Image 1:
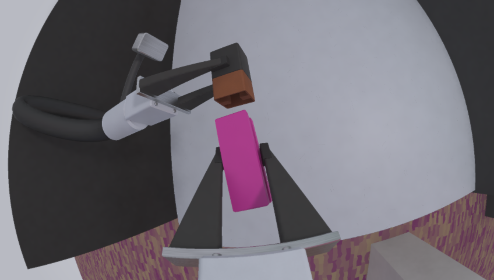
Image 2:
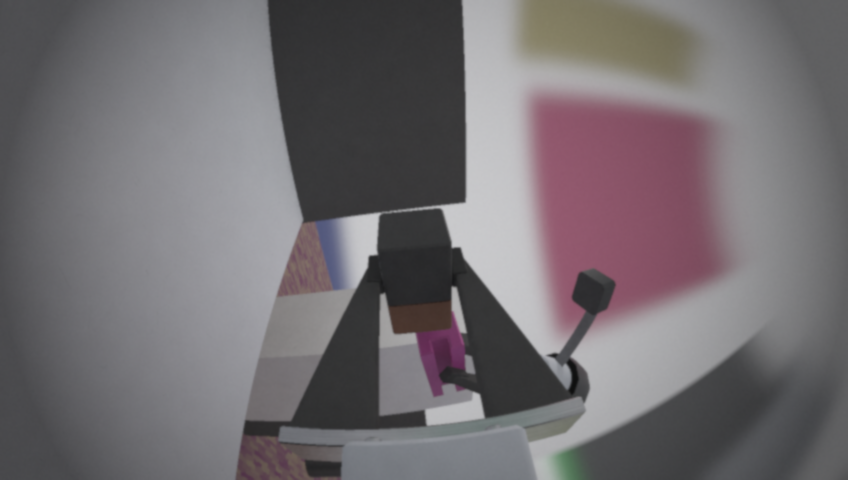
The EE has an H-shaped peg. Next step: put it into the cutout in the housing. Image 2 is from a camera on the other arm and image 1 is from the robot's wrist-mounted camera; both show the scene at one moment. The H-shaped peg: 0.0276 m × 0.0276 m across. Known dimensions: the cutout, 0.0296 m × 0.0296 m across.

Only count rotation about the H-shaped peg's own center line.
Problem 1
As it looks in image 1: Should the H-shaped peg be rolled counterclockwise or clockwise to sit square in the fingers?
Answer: Clockwise
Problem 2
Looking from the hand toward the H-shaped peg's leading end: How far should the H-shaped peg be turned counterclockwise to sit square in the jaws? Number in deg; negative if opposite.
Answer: -15
